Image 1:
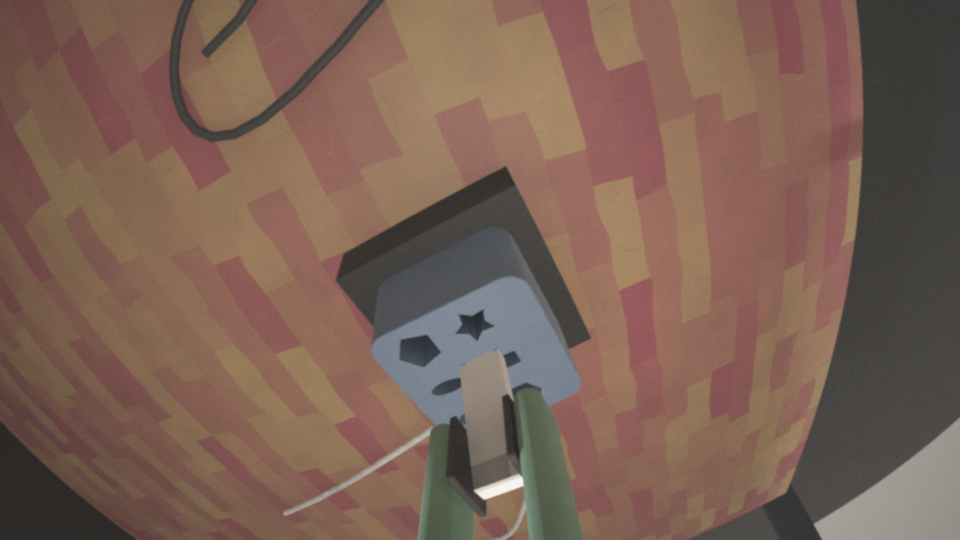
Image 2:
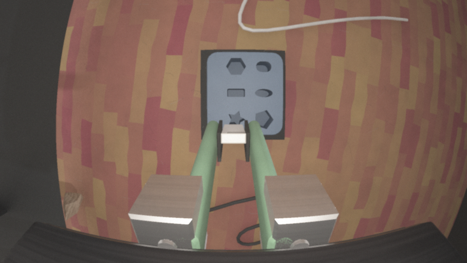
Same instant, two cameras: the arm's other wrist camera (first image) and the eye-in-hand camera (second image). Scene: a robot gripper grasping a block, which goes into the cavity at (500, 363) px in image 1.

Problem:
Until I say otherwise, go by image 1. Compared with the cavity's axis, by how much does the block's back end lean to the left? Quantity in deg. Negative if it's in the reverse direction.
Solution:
0

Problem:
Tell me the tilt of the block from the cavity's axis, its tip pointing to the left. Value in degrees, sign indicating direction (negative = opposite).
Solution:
0

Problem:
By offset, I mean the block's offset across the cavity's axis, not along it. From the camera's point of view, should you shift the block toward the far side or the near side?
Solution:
The far side

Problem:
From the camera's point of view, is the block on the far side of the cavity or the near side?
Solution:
The near side

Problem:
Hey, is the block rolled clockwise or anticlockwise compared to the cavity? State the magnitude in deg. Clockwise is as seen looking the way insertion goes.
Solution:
0°

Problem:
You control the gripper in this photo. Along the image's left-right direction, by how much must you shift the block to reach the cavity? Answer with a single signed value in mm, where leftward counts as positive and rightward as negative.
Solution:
-7.1 mm

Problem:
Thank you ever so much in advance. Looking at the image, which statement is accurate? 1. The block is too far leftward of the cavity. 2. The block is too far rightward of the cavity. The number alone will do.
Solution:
1
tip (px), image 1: [481, 360]
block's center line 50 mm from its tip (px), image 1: [501, 479]
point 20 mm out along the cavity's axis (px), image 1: [507, 396]
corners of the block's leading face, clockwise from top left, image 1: [460, 364], [496, 347], [502, 357], [467, 373]
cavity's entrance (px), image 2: [236, 92]
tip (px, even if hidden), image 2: [233, 127]
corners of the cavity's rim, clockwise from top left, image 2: [227, 88], [245, 88], [245, 97], [227, 97]
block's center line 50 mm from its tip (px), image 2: [233, 137]
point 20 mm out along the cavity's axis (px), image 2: [236, 92]
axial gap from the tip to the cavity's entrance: 27.3 mm
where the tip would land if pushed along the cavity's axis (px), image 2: [233, 124]
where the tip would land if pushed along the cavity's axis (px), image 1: [474, 314]
